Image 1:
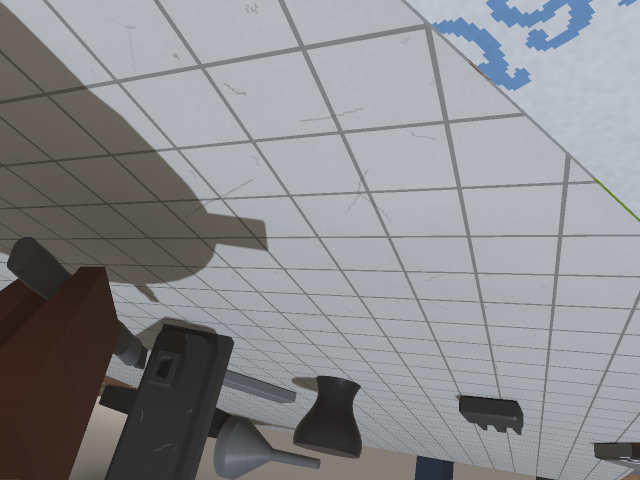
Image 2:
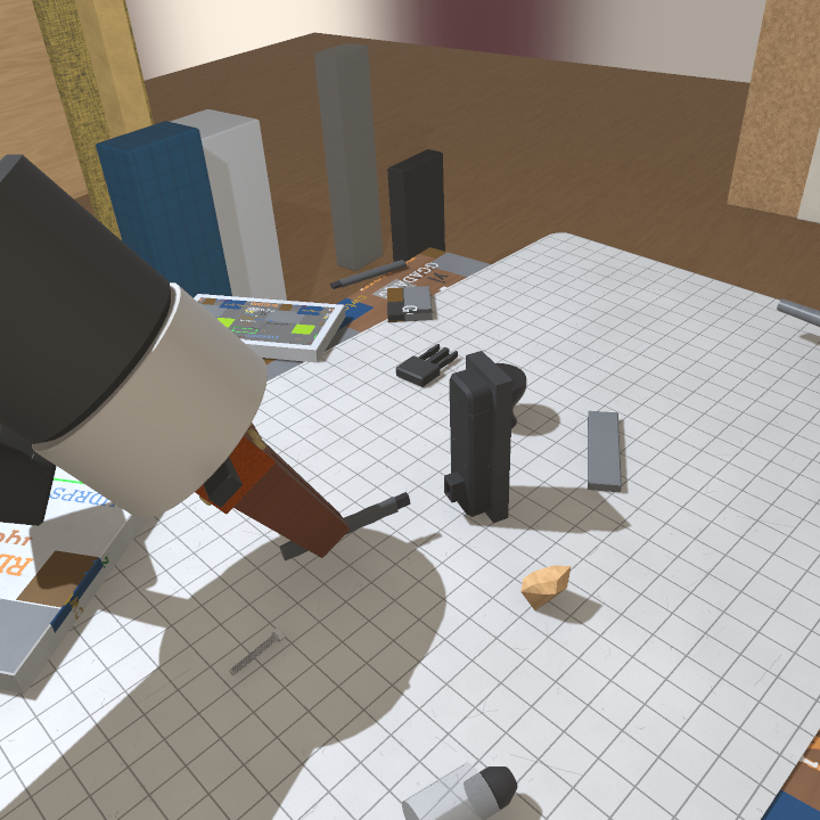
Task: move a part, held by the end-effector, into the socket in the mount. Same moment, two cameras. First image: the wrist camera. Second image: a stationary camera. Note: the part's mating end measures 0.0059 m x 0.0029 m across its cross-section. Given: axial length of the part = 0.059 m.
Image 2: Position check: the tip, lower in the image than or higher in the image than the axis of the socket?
Higher
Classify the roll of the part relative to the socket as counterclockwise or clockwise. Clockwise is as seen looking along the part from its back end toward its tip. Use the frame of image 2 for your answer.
Counterclockwise
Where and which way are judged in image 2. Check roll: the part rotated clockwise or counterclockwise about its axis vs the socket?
Counterclockwise
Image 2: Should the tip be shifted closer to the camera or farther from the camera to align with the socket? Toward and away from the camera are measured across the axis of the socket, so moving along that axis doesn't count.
Farther
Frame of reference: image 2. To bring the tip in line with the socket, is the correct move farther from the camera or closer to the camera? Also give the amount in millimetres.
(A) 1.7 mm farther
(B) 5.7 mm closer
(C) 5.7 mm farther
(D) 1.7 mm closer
A
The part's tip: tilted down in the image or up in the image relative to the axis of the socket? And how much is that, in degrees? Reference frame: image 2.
4 deg up
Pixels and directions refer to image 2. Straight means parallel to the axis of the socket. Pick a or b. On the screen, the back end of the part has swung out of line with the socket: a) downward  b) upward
a
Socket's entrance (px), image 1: (164, 366)
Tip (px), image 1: (141, 359)
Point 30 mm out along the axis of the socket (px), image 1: (130, 339)
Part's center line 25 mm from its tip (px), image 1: (103, 326)
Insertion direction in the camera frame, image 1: [0.01, 0.47, 0.88]
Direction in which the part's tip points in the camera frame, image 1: [0.05, 0.53, 0.85]
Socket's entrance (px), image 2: (447, 489)
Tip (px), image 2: (408, 498)
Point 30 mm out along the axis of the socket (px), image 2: (386, 511)
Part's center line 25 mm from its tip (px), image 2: (356, 520)
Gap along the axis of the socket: 19.1 mm
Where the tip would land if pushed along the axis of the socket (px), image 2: (447, 484)
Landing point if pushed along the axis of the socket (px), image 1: (161, 374)
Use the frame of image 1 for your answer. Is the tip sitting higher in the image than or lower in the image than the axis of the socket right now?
Lower
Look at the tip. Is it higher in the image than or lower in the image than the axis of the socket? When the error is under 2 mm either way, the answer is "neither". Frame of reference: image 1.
Lower
